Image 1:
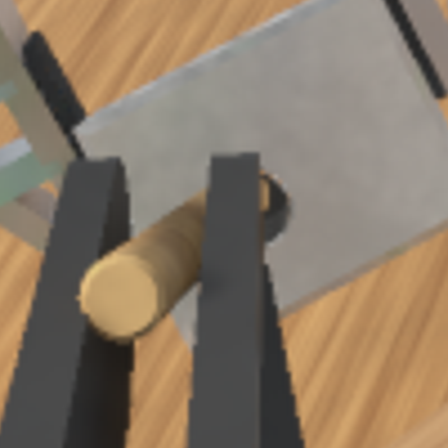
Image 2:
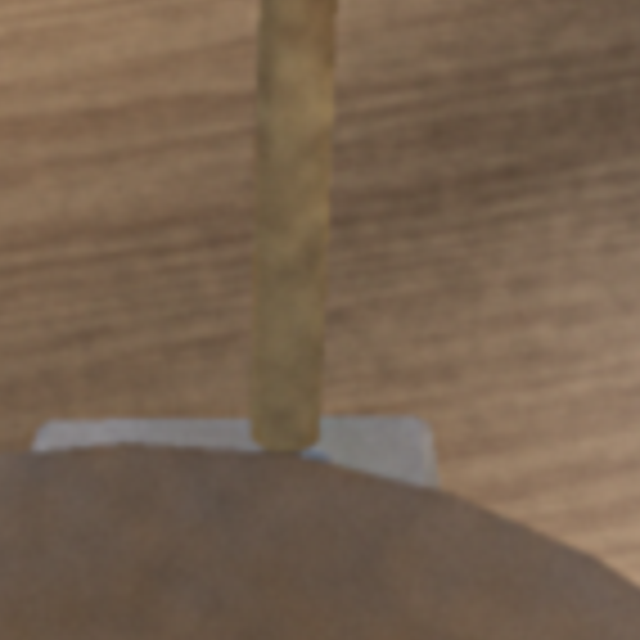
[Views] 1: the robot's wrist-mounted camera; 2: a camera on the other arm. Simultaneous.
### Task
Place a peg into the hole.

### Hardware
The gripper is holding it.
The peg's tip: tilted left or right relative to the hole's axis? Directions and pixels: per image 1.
Right
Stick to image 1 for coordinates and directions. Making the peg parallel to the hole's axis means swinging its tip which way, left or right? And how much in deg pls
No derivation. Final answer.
Left, 4°
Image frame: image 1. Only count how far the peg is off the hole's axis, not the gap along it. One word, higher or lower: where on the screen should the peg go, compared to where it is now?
lower
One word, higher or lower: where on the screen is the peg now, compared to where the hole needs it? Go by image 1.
higher
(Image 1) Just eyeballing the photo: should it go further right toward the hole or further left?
It should go further right.
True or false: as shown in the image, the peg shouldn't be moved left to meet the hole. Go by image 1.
True
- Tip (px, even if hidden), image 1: (242, 195)
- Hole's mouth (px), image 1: (253, 210)
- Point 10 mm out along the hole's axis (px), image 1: (250, 224)
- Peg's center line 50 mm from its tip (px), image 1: (170, 257)
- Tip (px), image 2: (284, 441)
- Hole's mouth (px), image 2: (285, 465)
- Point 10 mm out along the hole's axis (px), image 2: (282, 343)
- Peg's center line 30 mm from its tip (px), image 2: (296, 45)
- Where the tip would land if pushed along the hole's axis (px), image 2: (285, 475)
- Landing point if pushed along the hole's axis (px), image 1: (243, 192)
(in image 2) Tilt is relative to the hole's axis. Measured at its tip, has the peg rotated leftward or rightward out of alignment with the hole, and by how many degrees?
Leftward, 3°
